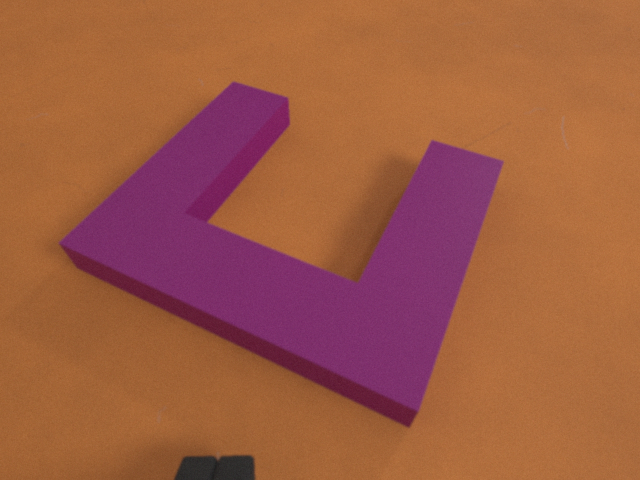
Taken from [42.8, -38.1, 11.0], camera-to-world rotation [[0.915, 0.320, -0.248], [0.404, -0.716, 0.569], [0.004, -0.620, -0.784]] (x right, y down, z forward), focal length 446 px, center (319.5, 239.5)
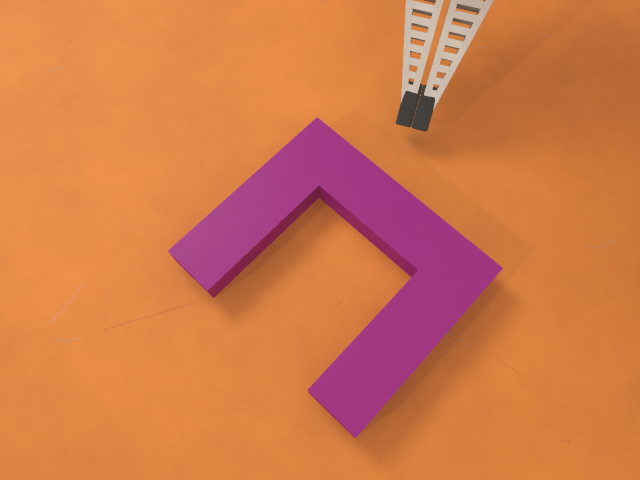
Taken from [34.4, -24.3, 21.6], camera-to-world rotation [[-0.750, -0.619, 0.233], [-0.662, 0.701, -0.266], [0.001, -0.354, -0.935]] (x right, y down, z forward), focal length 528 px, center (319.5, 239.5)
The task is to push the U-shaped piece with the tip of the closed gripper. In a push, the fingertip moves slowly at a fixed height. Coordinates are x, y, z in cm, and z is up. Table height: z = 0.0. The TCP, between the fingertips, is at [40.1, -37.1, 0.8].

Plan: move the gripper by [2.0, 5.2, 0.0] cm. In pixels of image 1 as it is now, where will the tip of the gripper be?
[391, 305]

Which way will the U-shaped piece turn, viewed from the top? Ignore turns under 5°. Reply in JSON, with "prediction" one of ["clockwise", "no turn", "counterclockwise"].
{"prediction": "counterclockwise"}
